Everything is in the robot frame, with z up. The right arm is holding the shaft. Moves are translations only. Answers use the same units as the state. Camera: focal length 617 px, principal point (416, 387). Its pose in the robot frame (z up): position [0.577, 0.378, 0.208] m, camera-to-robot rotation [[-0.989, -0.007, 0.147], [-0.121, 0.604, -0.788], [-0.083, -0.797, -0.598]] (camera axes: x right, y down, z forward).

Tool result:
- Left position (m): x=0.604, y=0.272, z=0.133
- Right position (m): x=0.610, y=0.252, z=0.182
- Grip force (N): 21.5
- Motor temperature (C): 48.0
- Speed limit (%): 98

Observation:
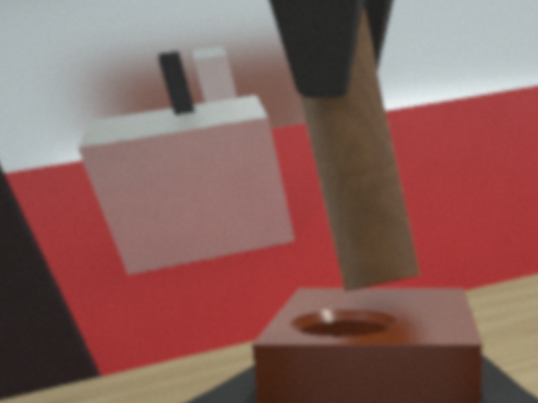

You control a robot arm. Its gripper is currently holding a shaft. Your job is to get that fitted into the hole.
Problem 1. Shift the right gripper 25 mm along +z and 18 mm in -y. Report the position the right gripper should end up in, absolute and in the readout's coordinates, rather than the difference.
x=0.610, y=0.234, z=0.207
